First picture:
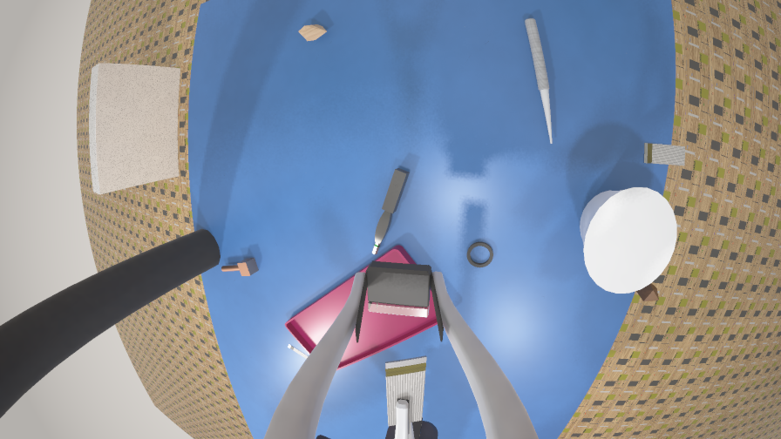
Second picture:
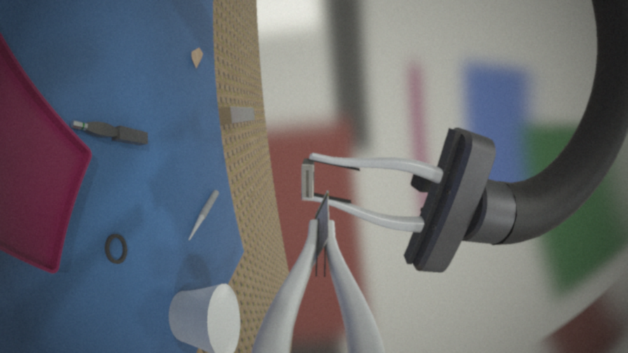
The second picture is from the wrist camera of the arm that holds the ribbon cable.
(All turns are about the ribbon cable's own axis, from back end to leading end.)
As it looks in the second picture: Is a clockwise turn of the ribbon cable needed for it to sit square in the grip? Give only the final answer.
No
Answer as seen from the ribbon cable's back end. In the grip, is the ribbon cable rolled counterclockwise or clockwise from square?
Clockwise
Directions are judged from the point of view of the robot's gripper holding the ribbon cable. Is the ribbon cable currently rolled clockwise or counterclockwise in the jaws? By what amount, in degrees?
Clockwise, 23°
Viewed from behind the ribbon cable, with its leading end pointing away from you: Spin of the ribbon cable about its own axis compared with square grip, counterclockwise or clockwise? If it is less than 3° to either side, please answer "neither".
Clockwise
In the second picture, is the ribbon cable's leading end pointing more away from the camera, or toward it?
Away
